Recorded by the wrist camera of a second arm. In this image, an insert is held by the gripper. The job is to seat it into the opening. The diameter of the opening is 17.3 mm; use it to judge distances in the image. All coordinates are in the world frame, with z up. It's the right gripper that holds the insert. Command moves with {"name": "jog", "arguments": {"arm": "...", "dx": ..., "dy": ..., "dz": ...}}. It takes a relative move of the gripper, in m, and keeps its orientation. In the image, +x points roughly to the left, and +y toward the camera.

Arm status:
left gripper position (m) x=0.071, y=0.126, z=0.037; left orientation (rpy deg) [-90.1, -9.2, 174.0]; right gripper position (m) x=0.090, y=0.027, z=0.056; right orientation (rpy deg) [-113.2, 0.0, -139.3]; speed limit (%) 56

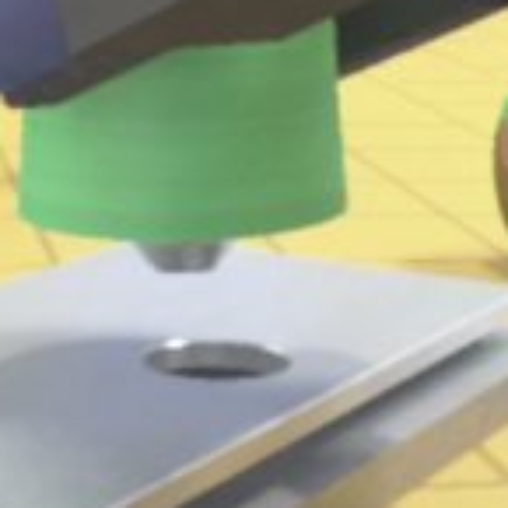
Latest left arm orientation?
[-90.1, -9.2, 174.0]
